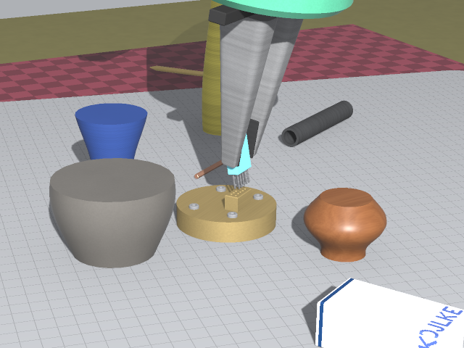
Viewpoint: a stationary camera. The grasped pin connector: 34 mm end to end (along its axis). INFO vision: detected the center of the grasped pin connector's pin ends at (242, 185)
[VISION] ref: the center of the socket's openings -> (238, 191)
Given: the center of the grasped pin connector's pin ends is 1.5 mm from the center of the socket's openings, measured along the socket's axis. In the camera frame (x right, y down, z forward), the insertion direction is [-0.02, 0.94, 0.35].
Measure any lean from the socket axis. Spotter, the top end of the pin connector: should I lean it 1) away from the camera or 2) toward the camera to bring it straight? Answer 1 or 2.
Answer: 2
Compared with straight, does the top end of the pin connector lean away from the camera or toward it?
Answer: away
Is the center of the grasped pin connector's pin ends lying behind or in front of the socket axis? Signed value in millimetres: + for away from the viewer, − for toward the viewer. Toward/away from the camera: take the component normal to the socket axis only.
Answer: 5
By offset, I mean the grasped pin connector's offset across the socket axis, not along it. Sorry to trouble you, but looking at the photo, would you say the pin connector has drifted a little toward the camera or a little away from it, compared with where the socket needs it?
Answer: away
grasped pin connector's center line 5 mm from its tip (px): (240, 176)
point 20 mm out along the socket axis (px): (239, 155)
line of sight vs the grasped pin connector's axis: 73.9°
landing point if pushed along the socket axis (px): (242, 188)
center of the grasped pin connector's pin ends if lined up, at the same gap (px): (238, 189)
